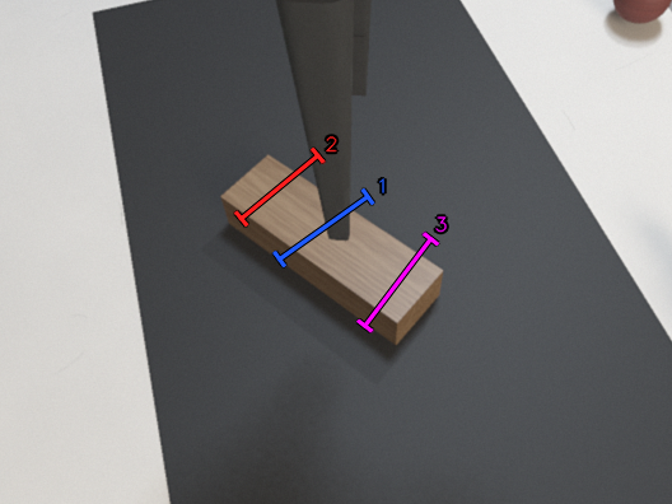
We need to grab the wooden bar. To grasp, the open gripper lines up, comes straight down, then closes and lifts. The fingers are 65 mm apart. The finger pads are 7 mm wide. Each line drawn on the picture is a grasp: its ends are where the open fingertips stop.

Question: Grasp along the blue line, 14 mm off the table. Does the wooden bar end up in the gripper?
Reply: Yes.
